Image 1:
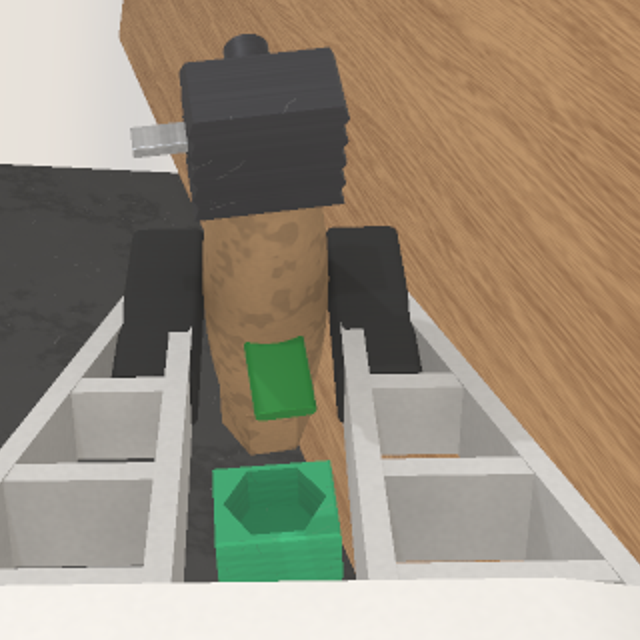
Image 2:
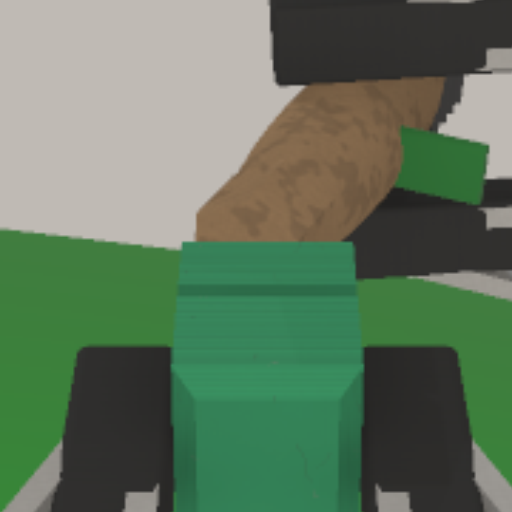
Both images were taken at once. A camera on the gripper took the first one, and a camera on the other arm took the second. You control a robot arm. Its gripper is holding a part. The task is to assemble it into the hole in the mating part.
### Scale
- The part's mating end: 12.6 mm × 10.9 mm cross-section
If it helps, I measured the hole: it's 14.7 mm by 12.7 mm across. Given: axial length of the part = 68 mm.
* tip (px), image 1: (267, 418)
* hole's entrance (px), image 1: (274, 500)
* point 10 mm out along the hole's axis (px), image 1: (271, 446)
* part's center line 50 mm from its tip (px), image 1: (264, 194)
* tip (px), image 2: (244, 256)
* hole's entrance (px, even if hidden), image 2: (267, 324)
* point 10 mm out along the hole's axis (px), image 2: (267, 273)
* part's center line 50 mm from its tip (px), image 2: (396, 81)
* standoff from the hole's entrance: 13.1 mm
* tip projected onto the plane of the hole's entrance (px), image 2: (242, 322)
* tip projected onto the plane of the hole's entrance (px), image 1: (272, 489)
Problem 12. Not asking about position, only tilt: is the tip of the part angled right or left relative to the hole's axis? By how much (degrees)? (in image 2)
left, 21 degrees
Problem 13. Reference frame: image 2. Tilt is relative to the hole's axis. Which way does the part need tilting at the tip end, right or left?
Right
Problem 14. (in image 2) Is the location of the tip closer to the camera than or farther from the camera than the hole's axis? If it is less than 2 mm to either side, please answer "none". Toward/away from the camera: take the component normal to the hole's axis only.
none
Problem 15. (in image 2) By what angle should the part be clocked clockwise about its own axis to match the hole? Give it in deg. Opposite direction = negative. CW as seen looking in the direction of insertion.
4
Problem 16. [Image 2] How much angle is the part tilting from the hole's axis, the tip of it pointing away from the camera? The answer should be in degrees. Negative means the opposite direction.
-1
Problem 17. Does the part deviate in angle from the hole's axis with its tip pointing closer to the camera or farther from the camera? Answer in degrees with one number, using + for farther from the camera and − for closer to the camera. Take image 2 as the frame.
-1
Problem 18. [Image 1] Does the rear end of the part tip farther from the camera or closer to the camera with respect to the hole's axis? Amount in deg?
closer, 21 degrees
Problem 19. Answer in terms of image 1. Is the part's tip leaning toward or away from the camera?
It's leaning away from the camera.
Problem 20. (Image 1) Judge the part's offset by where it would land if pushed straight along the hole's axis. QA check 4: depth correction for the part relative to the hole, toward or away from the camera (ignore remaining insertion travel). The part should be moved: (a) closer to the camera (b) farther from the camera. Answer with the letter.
a
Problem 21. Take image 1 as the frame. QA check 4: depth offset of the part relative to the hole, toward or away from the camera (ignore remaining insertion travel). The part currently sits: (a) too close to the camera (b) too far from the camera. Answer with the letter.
b
